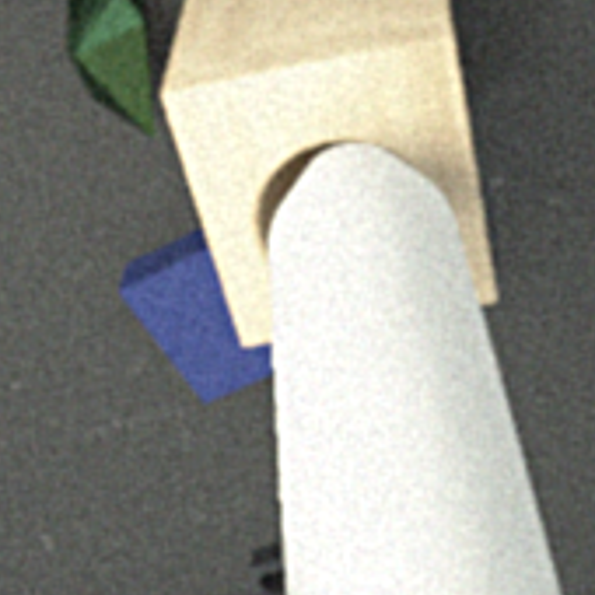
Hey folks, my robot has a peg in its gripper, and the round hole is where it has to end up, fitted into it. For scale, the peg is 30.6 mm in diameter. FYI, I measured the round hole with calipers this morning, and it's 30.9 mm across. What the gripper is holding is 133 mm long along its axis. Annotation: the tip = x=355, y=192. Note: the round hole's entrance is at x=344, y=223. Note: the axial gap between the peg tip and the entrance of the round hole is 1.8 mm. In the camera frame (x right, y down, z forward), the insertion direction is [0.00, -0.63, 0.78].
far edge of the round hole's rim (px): x=344, y=296
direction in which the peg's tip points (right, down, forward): [-0.08, -0.62, 0.78]
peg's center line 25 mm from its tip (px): x=367, y=268
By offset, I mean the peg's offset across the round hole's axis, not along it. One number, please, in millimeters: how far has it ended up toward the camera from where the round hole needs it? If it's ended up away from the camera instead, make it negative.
+7.1 mm
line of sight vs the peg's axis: 28.5°
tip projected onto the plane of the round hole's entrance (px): x=355, y=187
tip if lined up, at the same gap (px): x=344, y=228
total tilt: 4.4°
